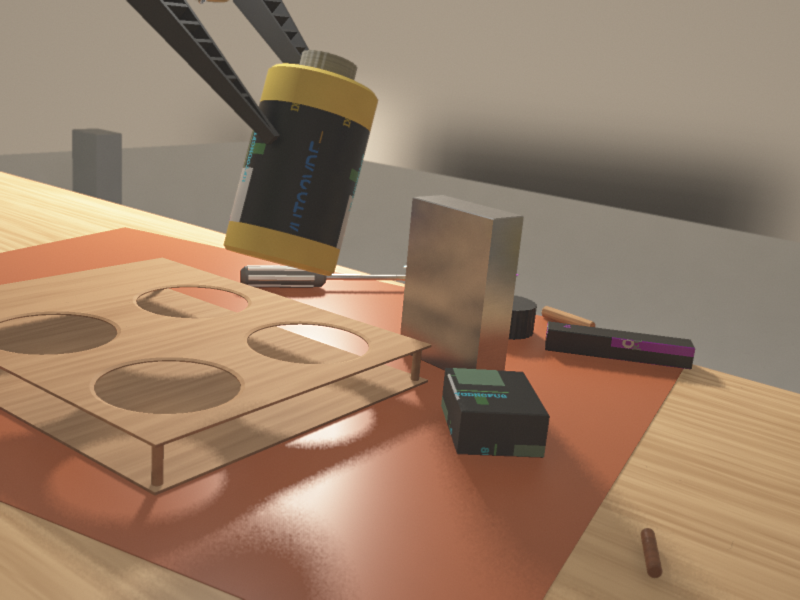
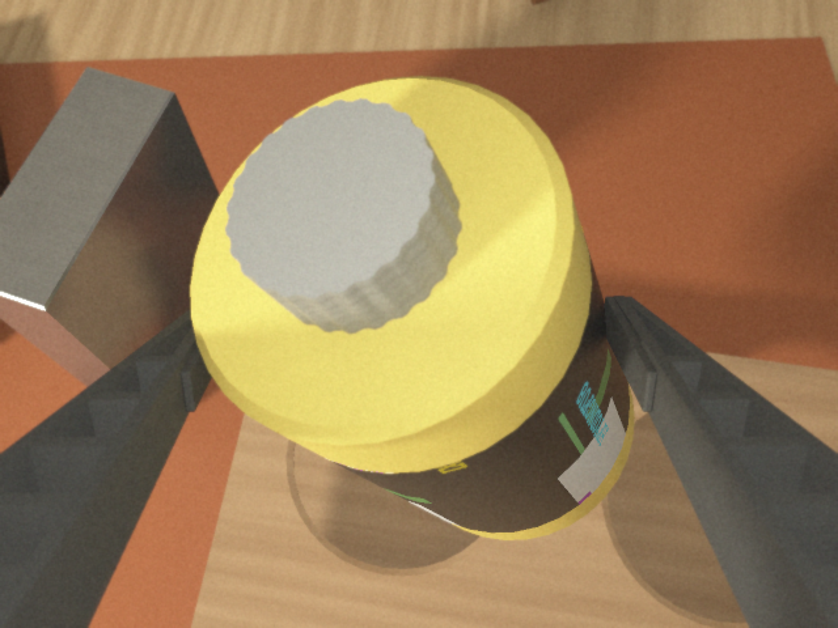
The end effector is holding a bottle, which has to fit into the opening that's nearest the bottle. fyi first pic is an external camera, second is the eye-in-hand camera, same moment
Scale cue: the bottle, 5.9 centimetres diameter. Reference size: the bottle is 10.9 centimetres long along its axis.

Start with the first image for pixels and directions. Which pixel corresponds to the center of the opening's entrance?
(308, 341)
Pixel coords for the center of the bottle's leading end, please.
(278, 263)
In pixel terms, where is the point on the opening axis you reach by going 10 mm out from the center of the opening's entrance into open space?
(309, 324)
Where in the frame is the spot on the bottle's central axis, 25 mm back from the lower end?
(290, 216)
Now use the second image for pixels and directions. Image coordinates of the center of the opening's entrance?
(402, 454)
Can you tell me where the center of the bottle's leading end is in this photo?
(513, 419)
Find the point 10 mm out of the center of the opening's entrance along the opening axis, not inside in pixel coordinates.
(401, 446)
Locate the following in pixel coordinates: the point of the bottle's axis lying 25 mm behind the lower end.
(488, 389)
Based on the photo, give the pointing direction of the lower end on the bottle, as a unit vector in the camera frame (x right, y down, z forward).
[0.33, 0.38, 0.86]
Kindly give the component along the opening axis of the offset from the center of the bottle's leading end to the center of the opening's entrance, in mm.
50
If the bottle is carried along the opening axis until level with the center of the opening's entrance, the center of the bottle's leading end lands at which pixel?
(495, 463)
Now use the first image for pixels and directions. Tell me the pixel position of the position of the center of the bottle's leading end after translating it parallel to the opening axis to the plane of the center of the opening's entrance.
(273, 353)
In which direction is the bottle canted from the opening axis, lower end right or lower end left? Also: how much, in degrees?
11° left
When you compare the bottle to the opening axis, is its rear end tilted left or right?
right
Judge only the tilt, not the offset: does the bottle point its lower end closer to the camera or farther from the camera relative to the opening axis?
closer
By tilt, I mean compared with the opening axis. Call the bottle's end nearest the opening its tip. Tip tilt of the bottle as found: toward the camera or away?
As found, the tip is tilted 16° toward the camera.
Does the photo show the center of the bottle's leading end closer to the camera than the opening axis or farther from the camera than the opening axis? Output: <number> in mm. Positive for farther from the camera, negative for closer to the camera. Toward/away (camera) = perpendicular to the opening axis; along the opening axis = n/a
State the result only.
-22
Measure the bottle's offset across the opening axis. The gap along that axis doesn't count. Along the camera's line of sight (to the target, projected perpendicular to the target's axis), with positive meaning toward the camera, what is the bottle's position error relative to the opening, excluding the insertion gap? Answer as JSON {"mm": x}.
{"mm": 22}
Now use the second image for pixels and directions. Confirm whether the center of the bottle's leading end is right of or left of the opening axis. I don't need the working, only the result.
right
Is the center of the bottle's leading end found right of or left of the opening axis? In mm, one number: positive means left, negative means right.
-29
